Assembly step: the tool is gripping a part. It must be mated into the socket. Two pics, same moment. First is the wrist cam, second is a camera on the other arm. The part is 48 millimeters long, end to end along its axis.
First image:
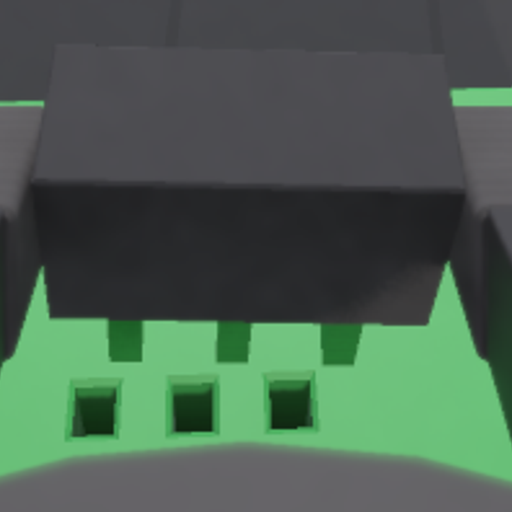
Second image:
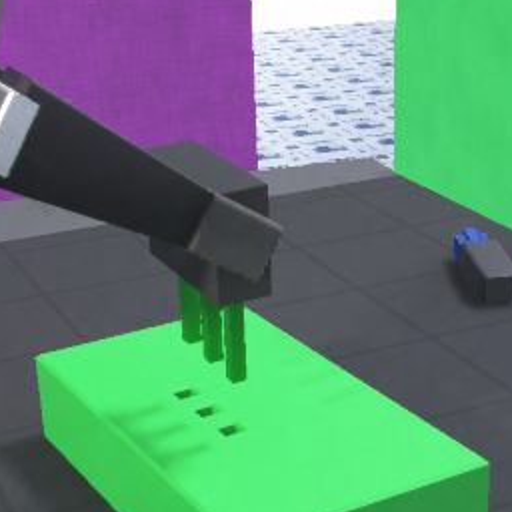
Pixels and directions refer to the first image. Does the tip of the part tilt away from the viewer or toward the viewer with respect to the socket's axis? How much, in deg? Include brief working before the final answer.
Tip at (232, 345)
30 mm back along its center line: (242, 212)
If it were straight, that would be at (230, 206)
The difference has a component of 7.3 px toward the viewer
At about 10.29 px/mm, that's 7.3 / 10.29 = 0.7 mm
Its rear end leans asin(0.7 / 30) = 1° that way, so its tip points away from the viewer
So: 1 deg away

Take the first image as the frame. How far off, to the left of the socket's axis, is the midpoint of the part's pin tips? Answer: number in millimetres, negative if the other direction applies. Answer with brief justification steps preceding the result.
Tip at (232, 345), socket at (192, 405)
Gap along the axis ≈ 15.4 mm
Pushed straight in, it lands at (233, 403)
Its miss has a component of 40.7 px to the right
Scale that way ≈ 8.21 px/mm
Offset = 40.7 / 8.21 = 5.0 mm
So: -5.0

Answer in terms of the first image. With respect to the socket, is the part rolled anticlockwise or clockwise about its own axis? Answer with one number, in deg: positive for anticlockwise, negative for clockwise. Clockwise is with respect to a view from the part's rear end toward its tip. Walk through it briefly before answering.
Across its tip, its midline runs from (111, 343) to (352, 347)
Matched to the socket, that would run from (110, 347) to (352, 343)
So it's rolled about 2° clockwise
So: -2

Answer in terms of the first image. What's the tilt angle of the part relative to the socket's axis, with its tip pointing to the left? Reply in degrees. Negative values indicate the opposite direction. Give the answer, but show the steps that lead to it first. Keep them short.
Tip at (232, 345)
30 mm back along its center line: (242, 212)
If it were straight, that would be at (230, 206)
The difference has a component of 12.1 px to the right
At about 10.13 px/mm, that's 12.1 / 10.13 = 1.2 mm
Its rear end leans asin(1.2 / 30) = 2° that way, so its tip points to the left
So: 2

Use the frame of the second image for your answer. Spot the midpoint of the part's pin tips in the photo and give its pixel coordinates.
(213, 358)

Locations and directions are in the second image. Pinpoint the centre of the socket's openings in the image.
(207, 409)

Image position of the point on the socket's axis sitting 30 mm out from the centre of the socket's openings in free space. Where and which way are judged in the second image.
(200, 294)

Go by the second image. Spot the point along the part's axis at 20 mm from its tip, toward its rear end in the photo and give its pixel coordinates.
(209, 281)

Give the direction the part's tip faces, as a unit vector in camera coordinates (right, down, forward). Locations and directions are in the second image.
[0.03, 0.88, 0.48]

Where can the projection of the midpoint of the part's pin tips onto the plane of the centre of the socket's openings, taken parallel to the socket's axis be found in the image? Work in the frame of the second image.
(217, 417)
